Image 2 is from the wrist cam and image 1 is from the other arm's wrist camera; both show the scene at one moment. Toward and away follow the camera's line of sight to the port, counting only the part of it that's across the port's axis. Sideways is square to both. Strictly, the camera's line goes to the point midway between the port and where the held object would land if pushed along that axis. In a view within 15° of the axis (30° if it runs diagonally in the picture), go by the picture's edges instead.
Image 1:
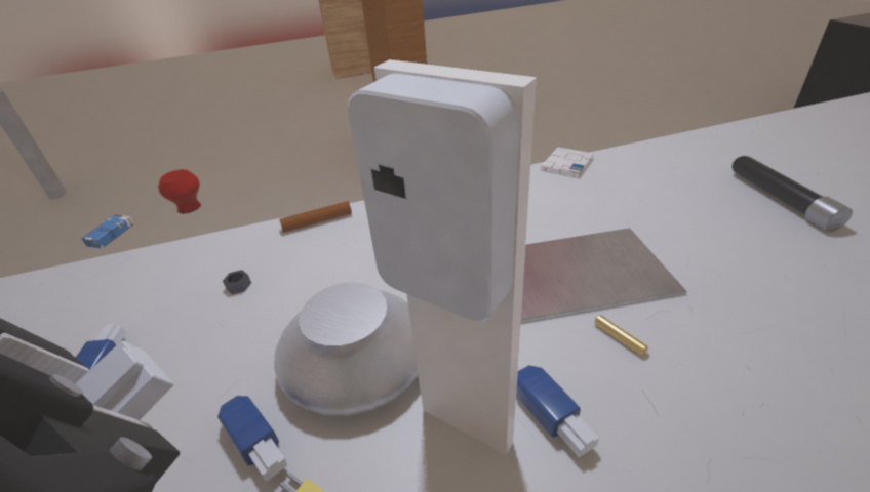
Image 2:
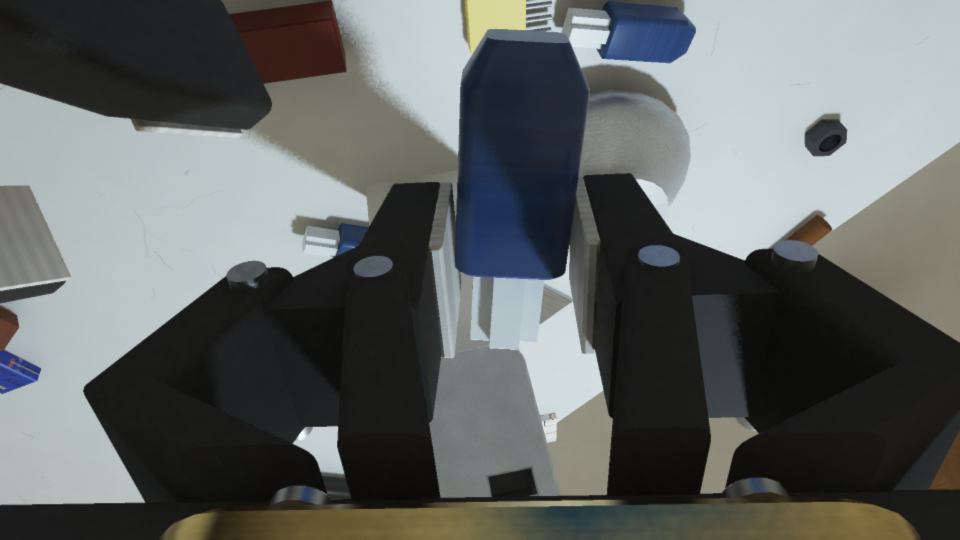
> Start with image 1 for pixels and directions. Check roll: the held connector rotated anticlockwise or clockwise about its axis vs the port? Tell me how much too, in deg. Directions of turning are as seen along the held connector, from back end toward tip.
Clockwise, 11°

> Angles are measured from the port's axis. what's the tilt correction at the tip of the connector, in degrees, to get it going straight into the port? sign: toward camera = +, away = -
-20°

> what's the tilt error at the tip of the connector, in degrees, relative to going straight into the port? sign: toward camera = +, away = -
+20°

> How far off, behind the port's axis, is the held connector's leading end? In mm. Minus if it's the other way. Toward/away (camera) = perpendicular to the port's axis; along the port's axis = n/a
+0.3

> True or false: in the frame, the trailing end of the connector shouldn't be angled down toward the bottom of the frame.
True
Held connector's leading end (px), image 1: (148, 362)
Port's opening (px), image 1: (388, 183)
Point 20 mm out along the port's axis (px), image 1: (345, 216)
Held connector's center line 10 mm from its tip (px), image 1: (106, 404)
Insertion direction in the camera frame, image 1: [0.55, -0.54, 0.64]
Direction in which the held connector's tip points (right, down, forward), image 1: [0.63, -0.71, 0.31]
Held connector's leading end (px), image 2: (503, 330)
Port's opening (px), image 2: (512, 485)
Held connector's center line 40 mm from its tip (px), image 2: (521, 107)
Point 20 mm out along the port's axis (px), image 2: (510, 457)
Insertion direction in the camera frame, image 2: [0.07, 0.63, 0.77]
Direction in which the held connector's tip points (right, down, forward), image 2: [-0.05, 0.87, 0.49]
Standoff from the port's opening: 78.0 mm
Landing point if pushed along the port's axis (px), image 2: (513, 484)
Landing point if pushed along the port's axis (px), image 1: (387, 183)

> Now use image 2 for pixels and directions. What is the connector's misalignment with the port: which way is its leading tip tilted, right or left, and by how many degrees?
Left, 7 degrees
